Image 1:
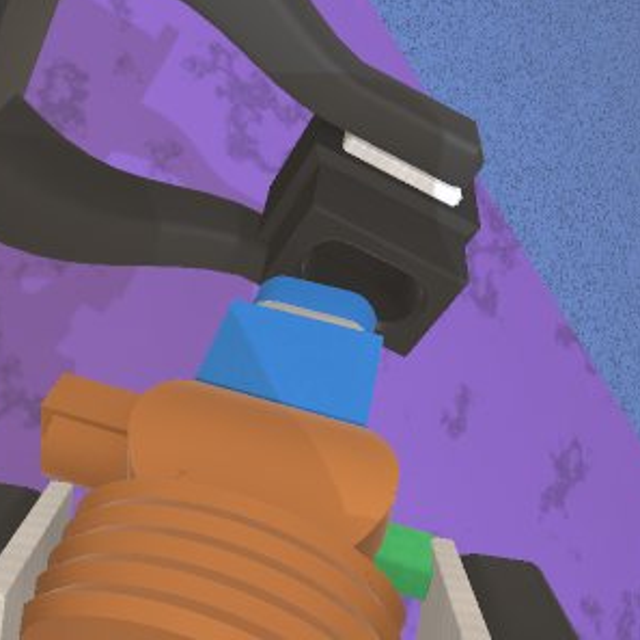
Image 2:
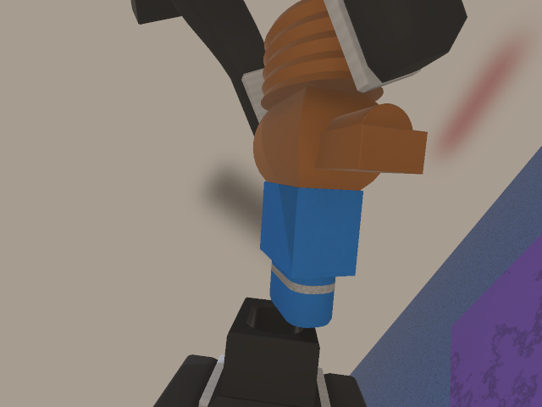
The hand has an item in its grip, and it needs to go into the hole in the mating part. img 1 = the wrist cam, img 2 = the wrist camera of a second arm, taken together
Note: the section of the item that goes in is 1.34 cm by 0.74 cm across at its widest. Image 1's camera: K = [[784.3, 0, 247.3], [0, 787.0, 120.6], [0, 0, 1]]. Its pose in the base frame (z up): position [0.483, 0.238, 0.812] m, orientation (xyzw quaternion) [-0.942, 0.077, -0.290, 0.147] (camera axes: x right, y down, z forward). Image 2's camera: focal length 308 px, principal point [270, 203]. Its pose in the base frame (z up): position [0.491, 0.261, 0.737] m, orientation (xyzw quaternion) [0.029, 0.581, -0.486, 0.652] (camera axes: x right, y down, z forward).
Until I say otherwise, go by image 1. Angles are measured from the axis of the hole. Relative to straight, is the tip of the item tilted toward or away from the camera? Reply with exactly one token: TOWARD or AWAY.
AWAY

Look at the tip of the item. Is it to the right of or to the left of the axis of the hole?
Left

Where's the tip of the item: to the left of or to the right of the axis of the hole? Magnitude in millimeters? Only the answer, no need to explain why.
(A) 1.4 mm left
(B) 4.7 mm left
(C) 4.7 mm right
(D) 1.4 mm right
B

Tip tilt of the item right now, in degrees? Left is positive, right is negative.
-6°

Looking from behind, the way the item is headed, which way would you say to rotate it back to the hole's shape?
Clockwise.

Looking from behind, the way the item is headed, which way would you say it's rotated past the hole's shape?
Counterclockwise.

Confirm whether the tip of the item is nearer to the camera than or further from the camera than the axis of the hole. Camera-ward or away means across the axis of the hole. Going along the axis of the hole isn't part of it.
Further

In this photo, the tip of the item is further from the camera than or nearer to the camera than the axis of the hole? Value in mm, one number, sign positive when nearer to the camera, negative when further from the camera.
-1.7
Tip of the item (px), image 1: [316, 309]
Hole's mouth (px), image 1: [361, 286]
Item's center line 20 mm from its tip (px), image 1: [273, 441]
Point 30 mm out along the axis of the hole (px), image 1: [344, 528]
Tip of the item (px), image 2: [298, 308]
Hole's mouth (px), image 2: [275, 316]
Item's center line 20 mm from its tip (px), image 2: [307, 186]
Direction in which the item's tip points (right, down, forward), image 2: [-0.07, 0.99, 0.10]
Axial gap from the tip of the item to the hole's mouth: 3.0 mm
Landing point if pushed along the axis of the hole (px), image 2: [296, 326]
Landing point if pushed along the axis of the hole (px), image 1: [318, 292]

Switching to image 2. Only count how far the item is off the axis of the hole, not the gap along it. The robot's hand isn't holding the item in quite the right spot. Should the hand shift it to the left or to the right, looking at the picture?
It should shift it to the left.

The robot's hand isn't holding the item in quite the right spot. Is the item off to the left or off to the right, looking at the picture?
It's off to the right.
